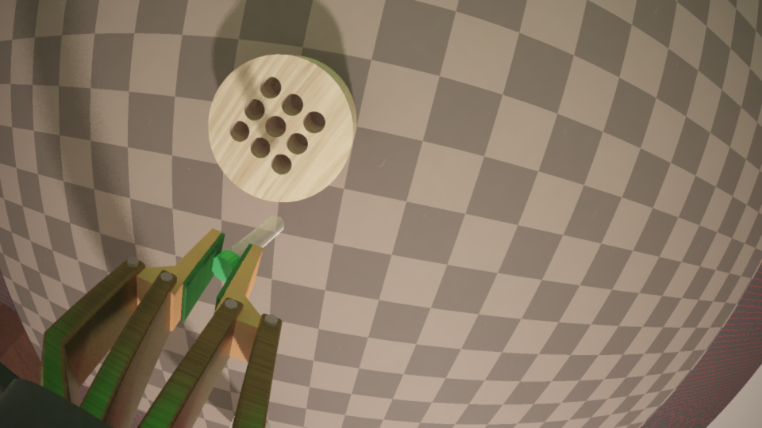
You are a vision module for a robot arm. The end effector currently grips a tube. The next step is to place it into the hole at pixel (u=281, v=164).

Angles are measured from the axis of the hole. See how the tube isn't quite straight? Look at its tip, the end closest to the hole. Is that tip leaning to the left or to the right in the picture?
Right
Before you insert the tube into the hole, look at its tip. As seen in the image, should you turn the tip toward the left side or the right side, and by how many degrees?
The left side, 11 degrees
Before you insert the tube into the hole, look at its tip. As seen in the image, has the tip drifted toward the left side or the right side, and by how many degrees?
The right side, 11 degrees
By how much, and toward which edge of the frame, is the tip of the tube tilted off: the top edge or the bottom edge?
5° toward the bottom edge
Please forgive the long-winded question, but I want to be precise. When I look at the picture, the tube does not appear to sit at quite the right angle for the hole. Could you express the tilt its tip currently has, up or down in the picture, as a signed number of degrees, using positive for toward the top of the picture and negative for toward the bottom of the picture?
-5°
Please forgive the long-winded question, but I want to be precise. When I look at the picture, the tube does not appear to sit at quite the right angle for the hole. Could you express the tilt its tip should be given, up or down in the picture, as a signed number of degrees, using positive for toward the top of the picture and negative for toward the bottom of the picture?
+5°
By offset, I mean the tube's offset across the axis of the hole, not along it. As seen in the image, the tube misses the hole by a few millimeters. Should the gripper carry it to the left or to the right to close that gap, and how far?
To the left, 3.0 mm
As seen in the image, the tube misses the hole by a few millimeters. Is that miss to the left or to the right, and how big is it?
To the right, 3.0 mm
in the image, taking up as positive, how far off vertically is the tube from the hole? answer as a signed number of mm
-25.7 mm
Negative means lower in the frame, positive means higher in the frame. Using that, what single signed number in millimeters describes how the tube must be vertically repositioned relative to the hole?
+25.7 mm
